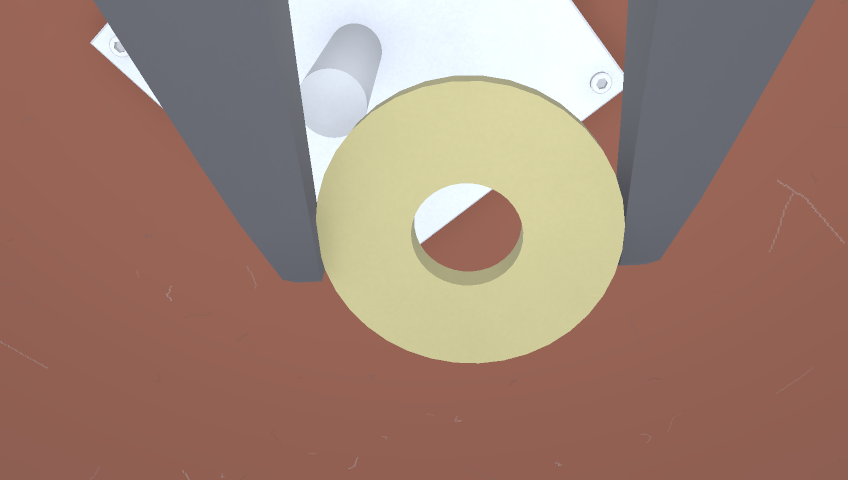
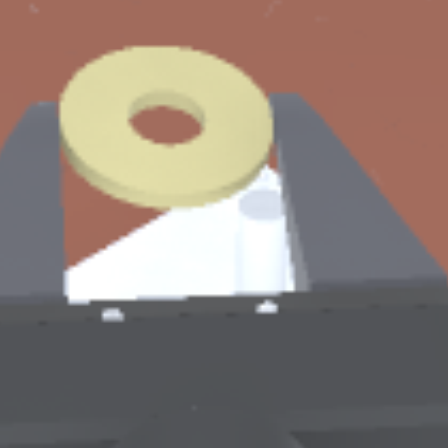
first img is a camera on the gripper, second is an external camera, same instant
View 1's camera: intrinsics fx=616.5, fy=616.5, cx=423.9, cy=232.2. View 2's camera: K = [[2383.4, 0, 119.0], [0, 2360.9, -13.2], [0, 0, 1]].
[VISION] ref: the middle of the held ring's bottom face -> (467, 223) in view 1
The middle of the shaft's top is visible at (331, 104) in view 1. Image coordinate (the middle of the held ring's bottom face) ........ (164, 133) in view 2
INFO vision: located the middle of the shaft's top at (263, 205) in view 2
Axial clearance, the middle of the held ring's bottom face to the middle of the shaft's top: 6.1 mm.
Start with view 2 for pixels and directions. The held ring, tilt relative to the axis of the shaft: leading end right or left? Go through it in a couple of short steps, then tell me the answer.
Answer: Leading end at (164, 133)
10 mm back along its center line: (168, 104)
If it were straight, that would be at (164, 102)
The difference has a component of 3.6 px right
At about 4.03 px/mm, that's 3.6 / 4.03 = 0.9 mm
Its back end leans asin(0.9 / 10) = 5° that way, so its leading end points left
=> Left
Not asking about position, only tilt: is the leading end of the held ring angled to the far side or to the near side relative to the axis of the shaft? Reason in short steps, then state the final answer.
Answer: If it were straight, the held ring would be seen about 50° from end-on
It's seen about 46° from end-on
Its back end leans 50 - 46 = 4° to the near side, so its leading end points to the far side
=> Far side
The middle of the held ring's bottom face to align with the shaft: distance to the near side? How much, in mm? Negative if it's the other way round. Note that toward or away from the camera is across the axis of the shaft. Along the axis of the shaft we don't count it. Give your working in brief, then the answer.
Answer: View 2: leading end at (164, 133), shaft at (263, 205)
View 1: leading end at (467, 223), shaft at (331, 104)
Let g be the gap along the axis, d the offset away from view 2's camera, and s the offset to the right in view 2
s ≈ -24.8 mm
In view 2 it looks 17.3 mm out along the axis: 0.75 g + 0.66 d + 0.02 s = 17.3
In view 1 it looks 9.0 mm out along the axis: 0.32 g + 0.86 d + 0.4 s = 9.0
Solving: g = 6.5 mm, d = 19.6 mm
=> 19.6
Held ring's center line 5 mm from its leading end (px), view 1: (466, 235)
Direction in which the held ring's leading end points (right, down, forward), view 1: [0.09, -0.41, 0.91]
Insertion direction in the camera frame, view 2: [0.01, 0.81, 0.59]
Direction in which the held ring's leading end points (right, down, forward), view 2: [-0.07, 0.76, 0.65]
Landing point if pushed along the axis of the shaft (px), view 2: (164, 151)
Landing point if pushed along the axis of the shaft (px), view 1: (465, 208)
